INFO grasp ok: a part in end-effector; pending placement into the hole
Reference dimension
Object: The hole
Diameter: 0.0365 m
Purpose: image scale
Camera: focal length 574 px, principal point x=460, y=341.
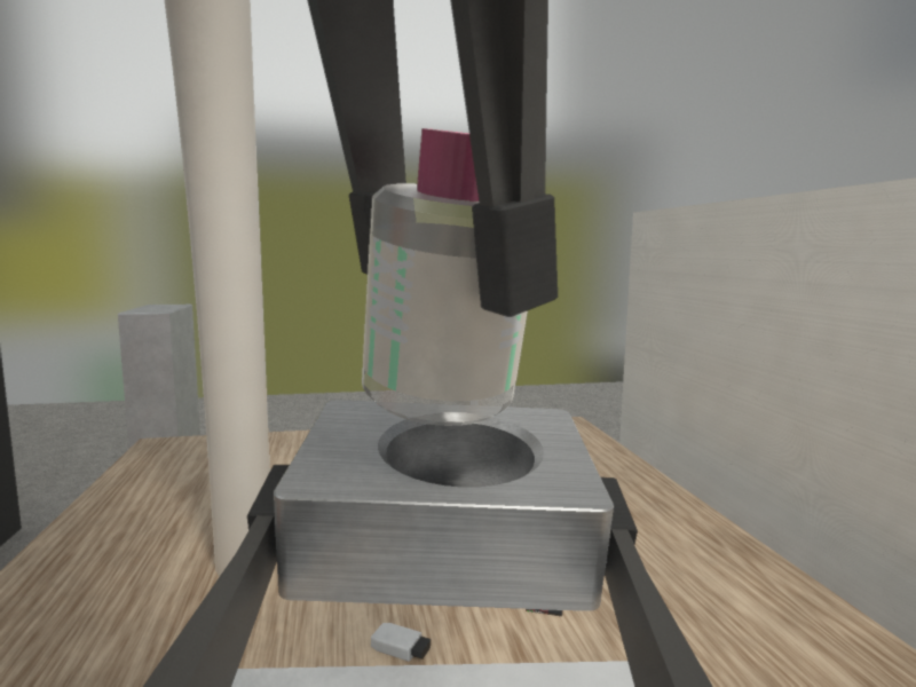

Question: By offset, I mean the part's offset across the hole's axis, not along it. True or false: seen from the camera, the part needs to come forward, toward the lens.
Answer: False
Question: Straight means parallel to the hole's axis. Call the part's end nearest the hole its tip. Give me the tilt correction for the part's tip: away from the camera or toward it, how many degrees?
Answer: Toward the camera, 5°
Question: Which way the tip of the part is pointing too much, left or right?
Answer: It points too much to the left.
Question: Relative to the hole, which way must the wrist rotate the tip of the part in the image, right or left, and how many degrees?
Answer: Right, 4 degrees
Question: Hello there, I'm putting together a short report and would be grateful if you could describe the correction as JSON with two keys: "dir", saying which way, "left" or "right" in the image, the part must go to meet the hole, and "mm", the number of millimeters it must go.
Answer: {"dir": "right", "mm": 6}
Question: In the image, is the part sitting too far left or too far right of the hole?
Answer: Left
